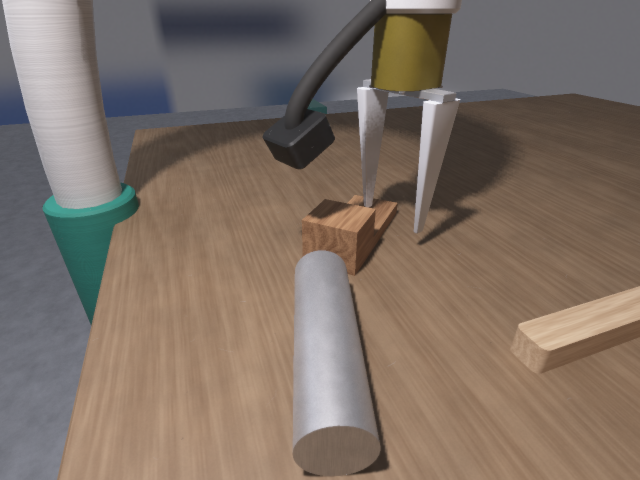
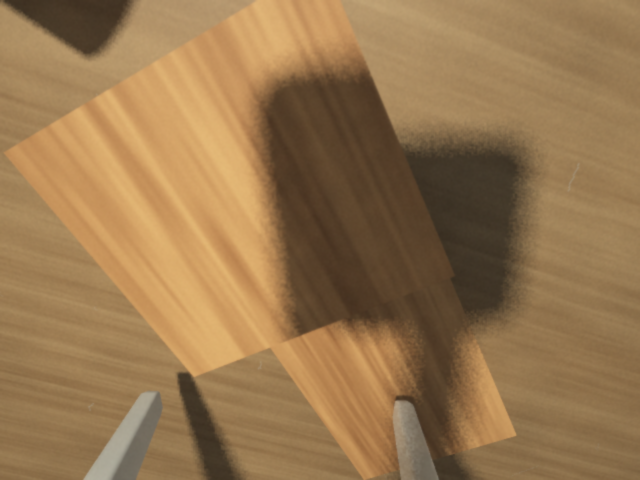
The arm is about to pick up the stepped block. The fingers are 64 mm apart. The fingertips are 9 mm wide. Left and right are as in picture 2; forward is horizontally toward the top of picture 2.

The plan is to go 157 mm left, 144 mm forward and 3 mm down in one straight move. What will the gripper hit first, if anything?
The stepped block
